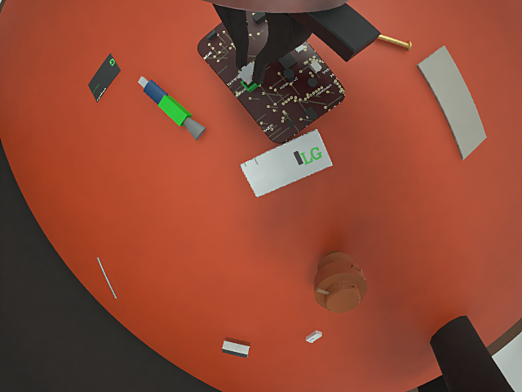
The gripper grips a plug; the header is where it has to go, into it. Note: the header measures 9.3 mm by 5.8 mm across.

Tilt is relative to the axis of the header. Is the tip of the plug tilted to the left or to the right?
The tip is tilted to the left.
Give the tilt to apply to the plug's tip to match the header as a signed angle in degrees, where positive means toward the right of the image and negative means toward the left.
+8°
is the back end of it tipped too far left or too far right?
right
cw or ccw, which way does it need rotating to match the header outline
cw
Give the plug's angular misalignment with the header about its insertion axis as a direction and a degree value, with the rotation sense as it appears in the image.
anticlockwise 8 deg
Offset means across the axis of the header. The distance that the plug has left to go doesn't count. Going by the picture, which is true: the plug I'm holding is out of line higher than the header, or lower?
higher
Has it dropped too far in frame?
No
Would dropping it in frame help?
Yes
